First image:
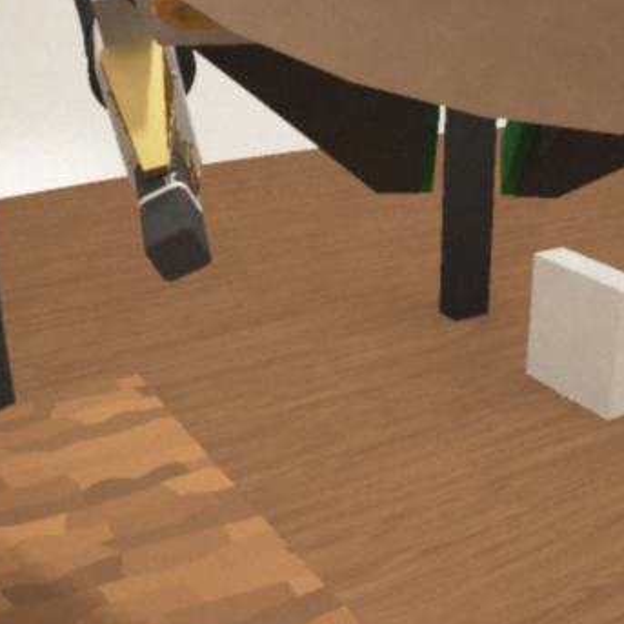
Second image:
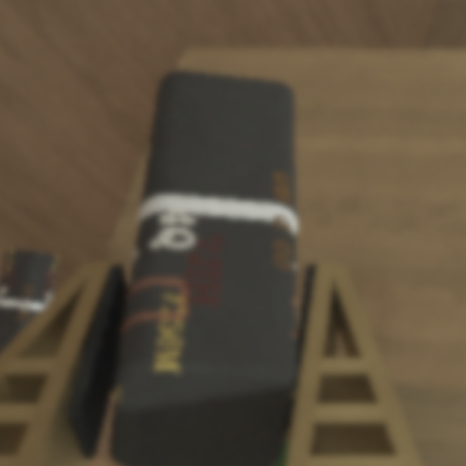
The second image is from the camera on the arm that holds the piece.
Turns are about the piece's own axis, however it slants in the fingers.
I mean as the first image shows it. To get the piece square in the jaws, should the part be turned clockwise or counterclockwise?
clockwise
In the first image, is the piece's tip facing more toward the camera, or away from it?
toward
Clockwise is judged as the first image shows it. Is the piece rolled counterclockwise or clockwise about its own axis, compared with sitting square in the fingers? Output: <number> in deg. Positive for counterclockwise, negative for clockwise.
14
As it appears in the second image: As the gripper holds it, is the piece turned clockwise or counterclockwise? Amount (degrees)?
clockwise, 14°
